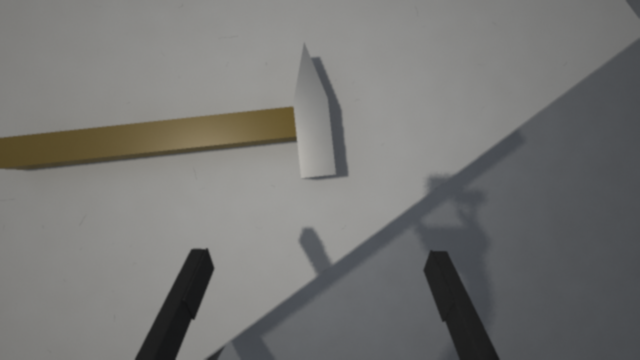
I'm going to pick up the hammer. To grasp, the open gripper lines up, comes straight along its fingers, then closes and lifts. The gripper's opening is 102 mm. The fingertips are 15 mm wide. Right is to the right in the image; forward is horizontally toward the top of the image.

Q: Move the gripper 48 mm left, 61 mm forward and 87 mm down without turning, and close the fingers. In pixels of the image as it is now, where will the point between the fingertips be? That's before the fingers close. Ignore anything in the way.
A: (259, 152)

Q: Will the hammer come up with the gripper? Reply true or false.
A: false

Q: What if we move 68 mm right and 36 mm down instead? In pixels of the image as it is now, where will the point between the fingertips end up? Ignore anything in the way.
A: (430, 242)

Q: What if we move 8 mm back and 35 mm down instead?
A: (319, 256)

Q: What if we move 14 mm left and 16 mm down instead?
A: (292, 251)

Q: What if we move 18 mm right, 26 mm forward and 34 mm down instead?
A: (348, 199)
